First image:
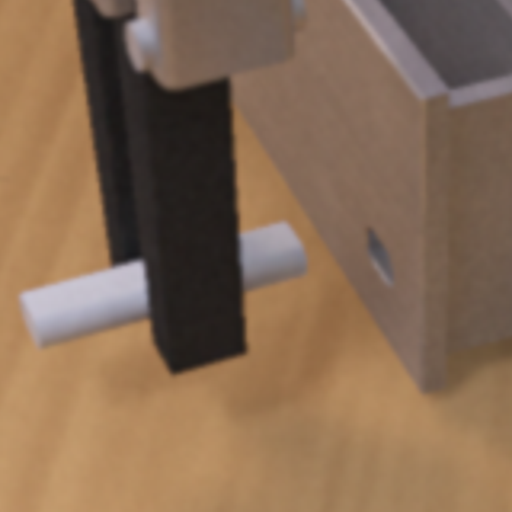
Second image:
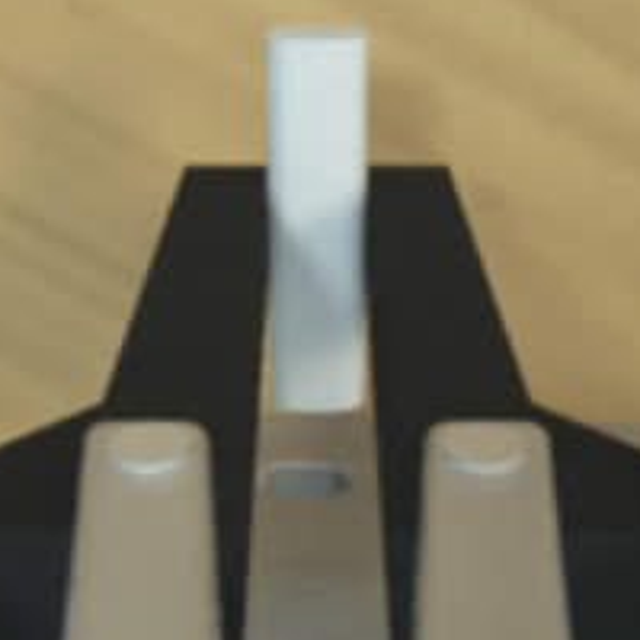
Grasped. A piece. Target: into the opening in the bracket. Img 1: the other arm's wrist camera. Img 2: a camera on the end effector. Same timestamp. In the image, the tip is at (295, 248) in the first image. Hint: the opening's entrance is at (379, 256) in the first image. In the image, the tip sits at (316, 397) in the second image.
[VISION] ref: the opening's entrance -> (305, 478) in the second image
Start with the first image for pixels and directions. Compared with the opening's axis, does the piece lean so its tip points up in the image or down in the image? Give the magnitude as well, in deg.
Up, 1°

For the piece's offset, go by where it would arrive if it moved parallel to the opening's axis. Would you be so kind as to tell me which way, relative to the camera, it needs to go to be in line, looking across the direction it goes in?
Away from the camera

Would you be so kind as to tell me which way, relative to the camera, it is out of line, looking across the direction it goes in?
Toward the camera

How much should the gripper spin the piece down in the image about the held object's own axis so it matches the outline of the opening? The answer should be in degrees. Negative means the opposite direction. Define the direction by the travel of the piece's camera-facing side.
2

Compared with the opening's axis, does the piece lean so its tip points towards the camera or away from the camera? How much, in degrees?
Away, 1°
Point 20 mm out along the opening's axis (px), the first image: (222, 298)
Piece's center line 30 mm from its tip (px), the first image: (52, 315)
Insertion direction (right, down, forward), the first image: [0.93, -0.27, 0.24]
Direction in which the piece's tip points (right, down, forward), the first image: [0.93, -0.28, 0.26]
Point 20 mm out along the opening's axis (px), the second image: (309, 275)
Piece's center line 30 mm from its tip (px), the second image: (316, 64)
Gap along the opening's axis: 10.4 mm
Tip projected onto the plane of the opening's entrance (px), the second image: (314, 502)
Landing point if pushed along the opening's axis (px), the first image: (376, 227)
